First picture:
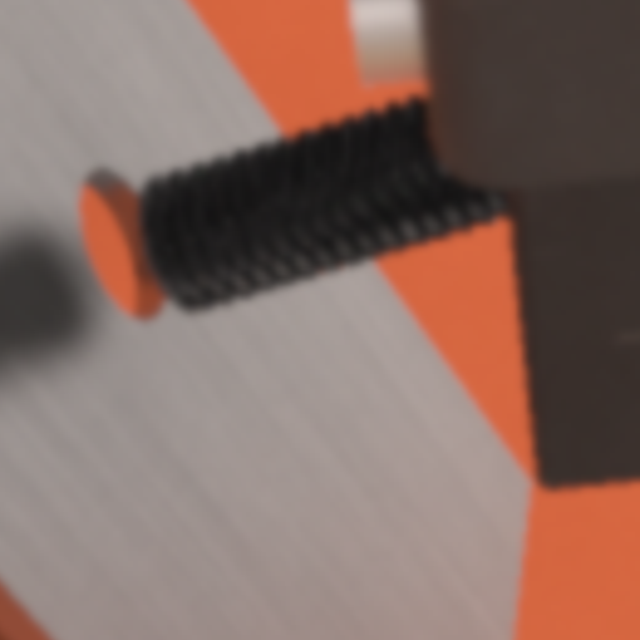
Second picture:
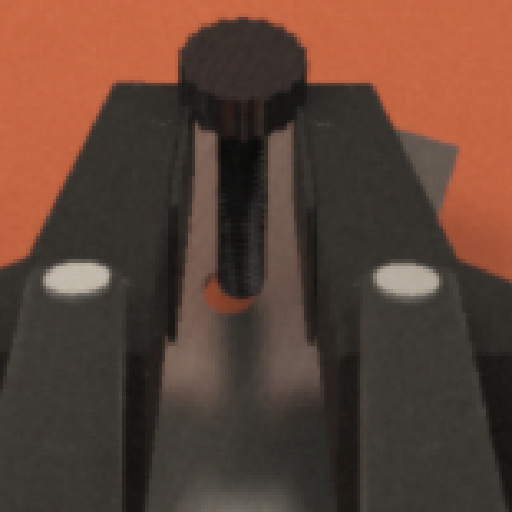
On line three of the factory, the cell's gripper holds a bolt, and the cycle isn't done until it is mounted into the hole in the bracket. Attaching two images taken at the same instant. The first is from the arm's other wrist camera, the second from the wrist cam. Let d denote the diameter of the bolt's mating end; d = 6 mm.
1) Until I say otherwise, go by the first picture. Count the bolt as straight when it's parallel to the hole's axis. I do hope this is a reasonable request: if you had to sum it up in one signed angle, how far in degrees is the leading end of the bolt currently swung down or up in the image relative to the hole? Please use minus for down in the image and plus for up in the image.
+2°
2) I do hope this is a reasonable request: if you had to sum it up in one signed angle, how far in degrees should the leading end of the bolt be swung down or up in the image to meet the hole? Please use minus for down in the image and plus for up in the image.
-2°
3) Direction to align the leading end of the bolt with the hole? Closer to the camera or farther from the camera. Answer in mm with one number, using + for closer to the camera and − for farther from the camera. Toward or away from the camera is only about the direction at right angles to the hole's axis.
-2
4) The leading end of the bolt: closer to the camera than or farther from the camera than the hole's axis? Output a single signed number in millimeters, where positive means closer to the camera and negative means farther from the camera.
2
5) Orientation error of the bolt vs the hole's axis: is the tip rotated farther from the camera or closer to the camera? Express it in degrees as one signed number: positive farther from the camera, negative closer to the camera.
-3
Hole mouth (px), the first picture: (124, 244)
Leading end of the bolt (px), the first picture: (170, 246)
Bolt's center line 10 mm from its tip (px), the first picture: (390, 178)
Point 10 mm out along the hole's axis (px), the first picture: (334, 171)
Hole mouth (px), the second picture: (229, 289)
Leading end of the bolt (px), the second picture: (241, 280)
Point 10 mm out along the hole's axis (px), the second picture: (229, 230)
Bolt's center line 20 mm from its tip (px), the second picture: (242, 149)
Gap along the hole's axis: 3 mm
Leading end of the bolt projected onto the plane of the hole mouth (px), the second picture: (241, 296)
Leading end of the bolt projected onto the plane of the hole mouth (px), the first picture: (113, 266)
